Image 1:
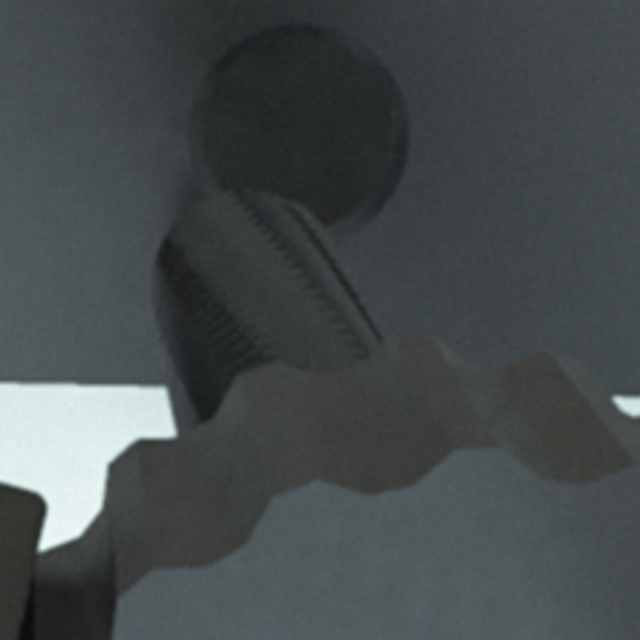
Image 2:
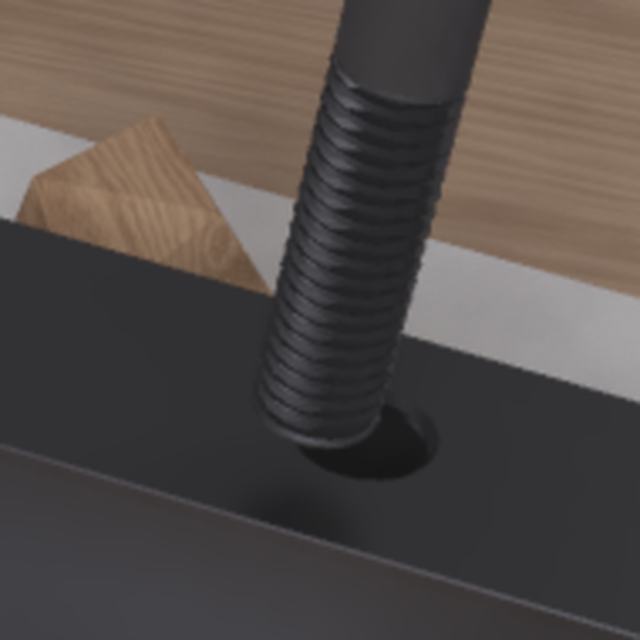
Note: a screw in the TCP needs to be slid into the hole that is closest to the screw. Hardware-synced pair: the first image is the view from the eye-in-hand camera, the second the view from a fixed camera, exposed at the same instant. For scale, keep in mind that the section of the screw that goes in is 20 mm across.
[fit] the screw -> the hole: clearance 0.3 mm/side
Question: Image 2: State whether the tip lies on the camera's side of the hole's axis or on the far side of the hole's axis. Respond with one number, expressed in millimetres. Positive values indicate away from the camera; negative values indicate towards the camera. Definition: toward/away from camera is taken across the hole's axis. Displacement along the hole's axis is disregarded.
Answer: -11.2
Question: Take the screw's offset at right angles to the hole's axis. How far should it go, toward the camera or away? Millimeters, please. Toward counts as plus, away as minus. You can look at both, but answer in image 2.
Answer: -11.2 mm
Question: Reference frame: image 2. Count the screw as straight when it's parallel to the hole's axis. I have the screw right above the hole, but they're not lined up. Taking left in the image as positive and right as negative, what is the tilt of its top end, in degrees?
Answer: -4°
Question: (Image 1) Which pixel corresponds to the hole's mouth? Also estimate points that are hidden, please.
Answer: (298,138)
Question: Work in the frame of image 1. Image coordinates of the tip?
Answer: (244,281)
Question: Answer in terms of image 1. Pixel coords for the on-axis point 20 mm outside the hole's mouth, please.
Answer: (306,179)
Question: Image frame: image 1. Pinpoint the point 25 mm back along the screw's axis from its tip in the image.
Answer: (268,350)
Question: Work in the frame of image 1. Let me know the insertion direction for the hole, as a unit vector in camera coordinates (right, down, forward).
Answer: [-0.05, -0.42, 0.90]
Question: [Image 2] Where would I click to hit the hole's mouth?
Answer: (363,432)
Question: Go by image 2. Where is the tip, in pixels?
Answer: (313,409)
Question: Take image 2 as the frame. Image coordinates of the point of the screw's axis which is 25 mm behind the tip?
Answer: (347,275)
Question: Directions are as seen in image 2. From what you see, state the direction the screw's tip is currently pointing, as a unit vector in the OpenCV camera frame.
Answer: [-0.20, 0.70, 0.68]
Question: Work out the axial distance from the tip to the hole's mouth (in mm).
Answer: 11.4
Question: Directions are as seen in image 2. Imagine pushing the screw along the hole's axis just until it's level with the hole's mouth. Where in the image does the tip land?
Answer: (304,468)
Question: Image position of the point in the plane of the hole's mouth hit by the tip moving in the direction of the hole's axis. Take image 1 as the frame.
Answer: (243,254)
